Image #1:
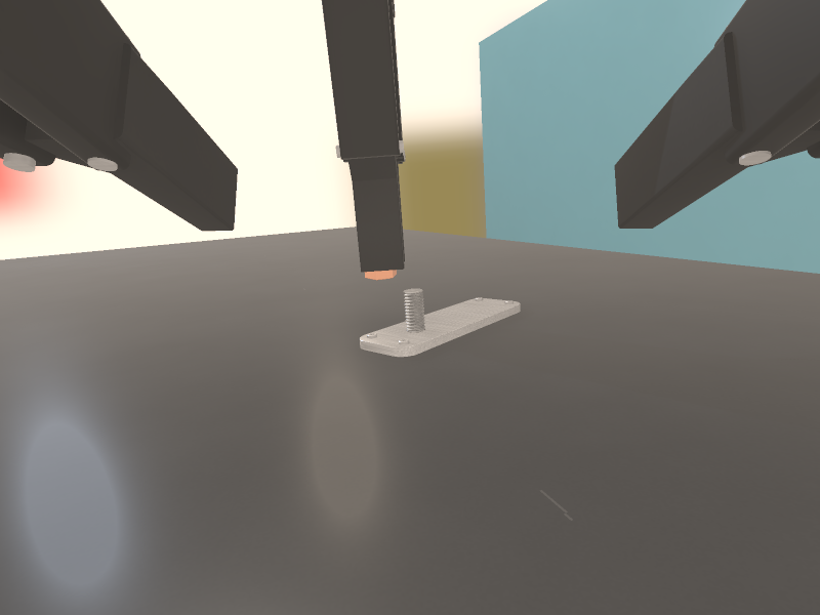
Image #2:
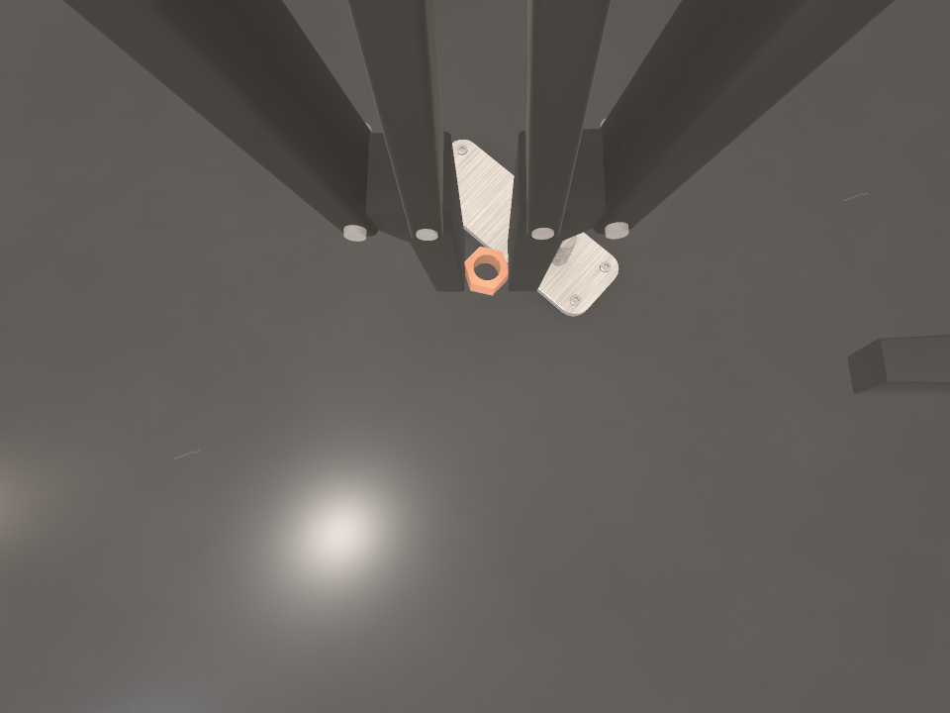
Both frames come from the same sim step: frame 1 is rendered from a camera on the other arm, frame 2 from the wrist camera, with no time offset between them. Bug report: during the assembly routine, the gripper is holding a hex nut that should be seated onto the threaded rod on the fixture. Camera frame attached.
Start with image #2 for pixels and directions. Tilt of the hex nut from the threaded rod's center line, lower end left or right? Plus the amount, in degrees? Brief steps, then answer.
Lower end at (485, 275)
10 mm back along its center line: (487, 263)
If it were straight, that would be at (485, 264)
The difference has a component of 2.6 px right
At about 3.24 px/mm, that's 2.6 / 3.24 = 0.8 mm
Its tail end leans asin(0.8 / 10) = 5° that way, so its lower end points left
=> Left, 5°
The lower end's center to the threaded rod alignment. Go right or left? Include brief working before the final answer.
Lower end at (485, 275), threaded rod at (565, 237)
Gap along the axis ≈ 2.3 mm
Pushed straight on, it lands at (485, 277)
Its miss has a component of 70.1 px left
Scale that way ≈ 2.97 px/mm
Offset = 70.1 / 2.97 = 23.6 mm
=> Right
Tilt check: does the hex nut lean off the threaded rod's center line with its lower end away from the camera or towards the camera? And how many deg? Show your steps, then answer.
If it were straight, the hex nut would be seen about 20° from end-on
It's seen about 21° from end-on
Its tail end leans 21 - 20 = 1° away from the camera, so its lower end points towards the camera
=> Towards, 1°
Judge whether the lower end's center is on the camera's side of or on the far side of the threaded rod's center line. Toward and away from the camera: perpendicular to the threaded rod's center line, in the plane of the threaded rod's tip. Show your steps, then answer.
Image #2: lower end at (485, 275), threaded rod at (565, 237)
Image #1: lower end at (381, 276), threaded rod at (413, 290)
Let g be the gap along the axis, d the offset away from image #2's camera, and s the offset to the right in image #2
s ≈ -23.6 mm
In image #2 it looks -19.9 mm out along the axis: 0.45 g + 0.88 d + 0.15 s = -19.9
In image #1 it looks 7.3 mm out along the axis: 0.98 g - 0.04 d - 0.18 s = 7.3
Solving: g = 2.3 mm, d = -19.8 mm
=> Camera's side
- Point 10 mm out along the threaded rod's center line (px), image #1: (411, 265)
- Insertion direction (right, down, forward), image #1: [0.07, 0.97, 0.22]
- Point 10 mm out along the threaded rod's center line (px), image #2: (571, 223)
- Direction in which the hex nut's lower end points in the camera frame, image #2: [-0.05, 0.18, 0.98]
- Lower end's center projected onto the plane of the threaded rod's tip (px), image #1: (381, 281)
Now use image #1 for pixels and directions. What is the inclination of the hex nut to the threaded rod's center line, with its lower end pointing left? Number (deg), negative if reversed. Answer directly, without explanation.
+1
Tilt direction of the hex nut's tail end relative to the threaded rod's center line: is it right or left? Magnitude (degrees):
Right, 1°
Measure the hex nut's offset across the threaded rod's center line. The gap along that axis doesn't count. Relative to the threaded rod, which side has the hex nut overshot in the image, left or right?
Left
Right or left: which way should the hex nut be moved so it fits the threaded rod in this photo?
right
